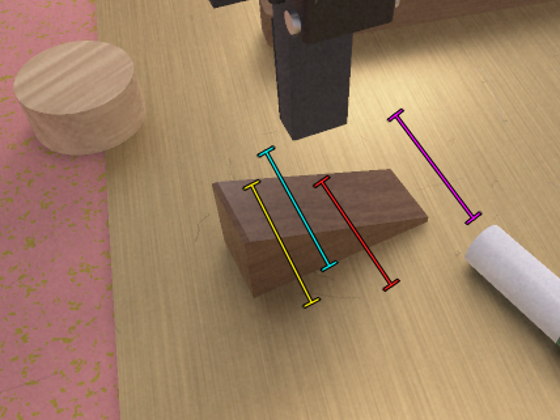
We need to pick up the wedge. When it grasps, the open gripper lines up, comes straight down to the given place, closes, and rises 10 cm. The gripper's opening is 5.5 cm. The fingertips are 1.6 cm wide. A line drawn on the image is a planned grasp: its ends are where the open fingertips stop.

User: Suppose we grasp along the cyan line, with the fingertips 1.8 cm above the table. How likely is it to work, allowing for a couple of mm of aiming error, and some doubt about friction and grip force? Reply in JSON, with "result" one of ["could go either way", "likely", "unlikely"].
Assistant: {"result": "likely"}
